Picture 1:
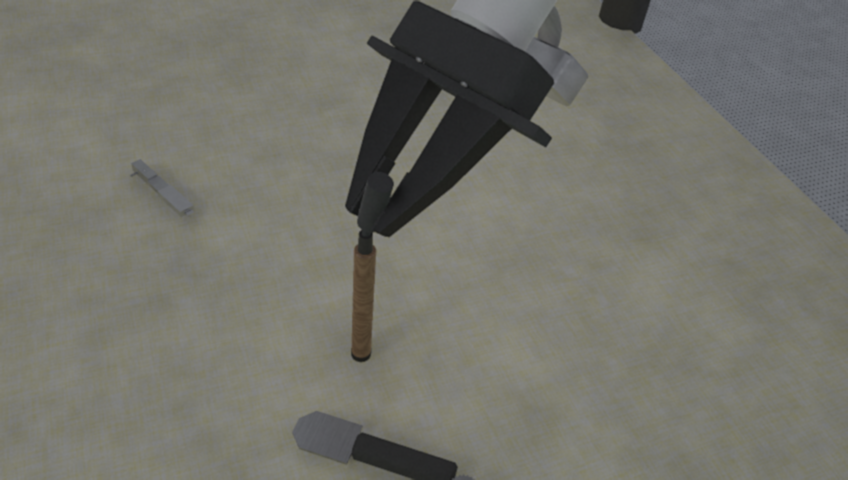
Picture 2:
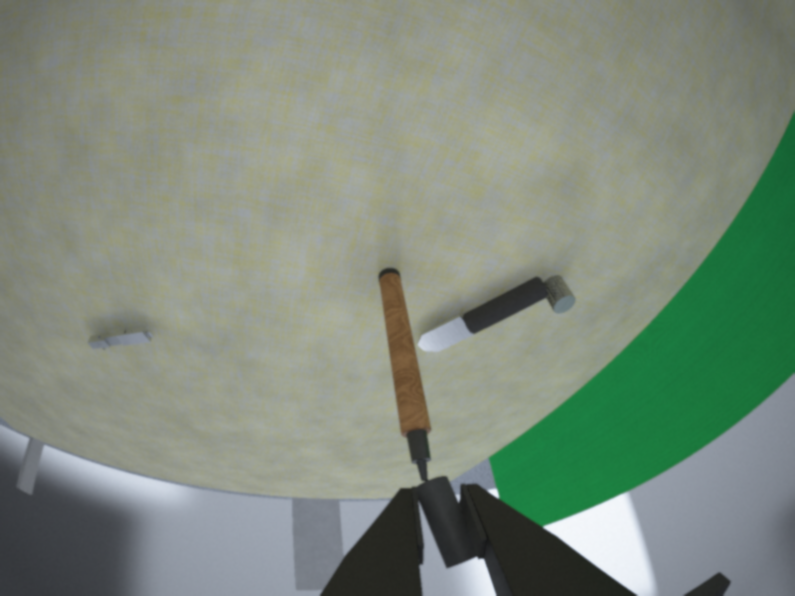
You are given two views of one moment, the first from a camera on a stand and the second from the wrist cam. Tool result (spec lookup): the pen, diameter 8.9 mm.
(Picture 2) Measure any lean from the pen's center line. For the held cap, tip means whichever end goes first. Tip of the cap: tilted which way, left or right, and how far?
11° to the left

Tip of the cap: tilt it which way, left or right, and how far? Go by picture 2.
11° to the right

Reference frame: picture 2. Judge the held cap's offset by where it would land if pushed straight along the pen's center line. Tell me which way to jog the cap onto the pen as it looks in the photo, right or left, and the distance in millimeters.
Left, 2.2 millimeters

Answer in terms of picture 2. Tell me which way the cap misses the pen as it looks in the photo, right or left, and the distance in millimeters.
Right, 2.2 millimeters

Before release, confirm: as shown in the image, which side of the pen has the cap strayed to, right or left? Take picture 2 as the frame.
Right
